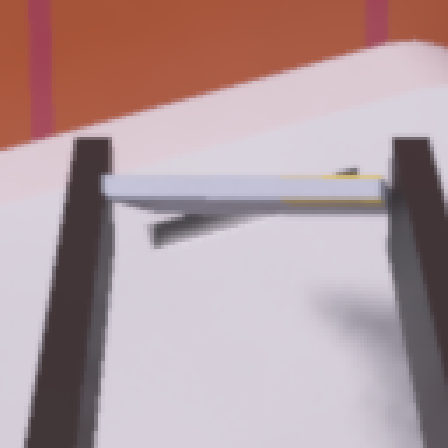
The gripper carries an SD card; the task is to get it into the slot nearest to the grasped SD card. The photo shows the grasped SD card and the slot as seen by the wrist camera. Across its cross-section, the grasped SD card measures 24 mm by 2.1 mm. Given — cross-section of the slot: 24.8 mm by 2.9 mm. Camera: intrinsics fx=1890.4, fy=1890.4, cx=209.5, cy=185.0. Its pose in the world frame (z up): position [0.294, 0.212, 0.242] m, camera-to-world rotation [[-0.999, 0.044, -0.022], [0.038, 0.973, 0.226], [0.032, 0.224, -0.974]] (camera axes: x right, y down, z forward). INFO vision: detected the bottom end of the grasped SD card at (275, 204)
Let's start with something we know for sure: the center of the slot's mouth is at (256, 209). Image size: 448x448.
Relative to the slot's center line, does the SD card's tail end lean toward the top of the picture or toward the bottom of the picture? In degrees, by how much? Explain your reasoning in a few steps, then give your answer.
Leading end at (275, 204)
30 mm back along its center line: (244, 188)
If it were straight, that would be at (297, 285)
The difference has a component of 93.4 px toward the top of the picture
At about 11.2 px/mm, that's 93.4 / 11.2 = 8.3 mm
Its tail end leans asin(8.3 / 30) = 16° that way, so its leading end points toward the bottom of the picture
Answer: Up, 16 deg

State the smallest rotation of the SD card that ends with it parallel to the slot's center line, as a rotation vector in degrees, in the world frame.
[-17, -8, 0]

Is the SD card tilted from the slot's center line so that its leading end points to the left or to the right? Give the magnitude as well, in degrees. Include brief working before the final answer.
Leading end at (275, 204)
30 mm back along its center line: (244, 188)
If it were straight, that would be at (297, 285)
The difference has a component of 53.3 px to the left
At about 11.55 px/mm, that's 53.3 / 11.55 = 4.6 mm
Its tail end leans asin(4.6 / 30) = 9° that way, so its leading end points to the right
Answer: Right, 9 deg

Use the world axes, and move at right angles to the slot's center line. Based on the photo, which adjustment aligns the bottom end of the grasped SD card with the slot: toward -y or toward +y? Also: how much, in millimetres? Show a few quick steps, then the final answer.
Move to the right ≈ -0.7 mm, along [-1.00, 0.04, 0.00]
Move toward the bottom of the picture ≈ 5.9 mm, along [0.04, 1.00, 0.00]
y: -0.7 × 0.04 + 5.9 × 1.0 = 5.9 mm
Answer: +y, 5.9 mm

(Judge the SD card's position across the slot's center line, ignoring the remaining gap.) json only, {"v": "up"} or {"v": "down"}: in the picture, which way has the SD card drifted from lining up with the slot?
{"v": "up"}

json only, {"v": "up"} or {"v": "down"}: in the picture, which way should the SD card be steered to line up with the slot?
{"v": "down"}

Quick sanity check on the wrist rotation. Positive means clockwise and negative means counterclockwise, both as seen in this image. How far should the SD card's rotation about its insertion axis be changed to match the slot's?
-15°

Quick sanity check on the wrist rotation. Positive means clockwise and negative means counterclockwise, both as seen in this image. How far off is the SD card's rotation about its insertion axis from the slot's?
15°

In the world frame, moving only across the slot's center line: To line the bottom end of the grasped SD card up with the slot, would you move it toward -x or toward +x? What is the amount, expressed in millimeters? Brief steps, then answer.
Move to the right ≈ -0.7 mm, along [-1.00, 0.04, 0.00]
Move toward the bottom of the picture ≈ 5.9 mm, along [0.04, 1.00, 0.00]
x: -0.7 × -1.0 + 5.9 × 0.04 = 0.9 mm
Answer: +x, 0.9 mm

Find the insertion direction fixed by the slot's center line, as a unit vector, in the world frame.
[0.00, 0.00, -1.00]

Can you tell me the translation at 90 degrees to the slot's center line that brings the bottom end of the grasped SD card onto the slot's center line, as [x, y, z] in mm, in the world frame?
[0.9, 5.8, 0.0]

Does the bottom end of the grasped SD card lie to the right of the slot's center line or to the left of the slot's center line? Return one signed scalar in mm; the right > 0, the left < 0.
0.7

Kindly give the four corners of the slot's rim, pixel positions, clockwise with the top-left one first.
(147, 226), (357, 168), (364, 192), (154, 250)

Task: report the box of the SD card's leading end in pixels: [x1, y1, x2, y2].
[158, 193, 393, 215]

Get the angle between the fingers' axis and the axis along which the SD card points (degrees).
29 deg

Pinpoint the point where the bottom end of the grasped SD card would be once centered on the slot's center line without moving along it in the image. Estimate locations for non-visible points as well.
(267, 260)

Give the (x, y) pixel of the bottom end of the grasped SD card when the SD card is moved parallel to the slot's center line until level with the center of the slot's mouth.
(262, 158)

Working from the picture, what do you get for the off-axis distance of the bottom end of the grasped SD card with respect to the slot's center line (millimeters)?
5.9 mm
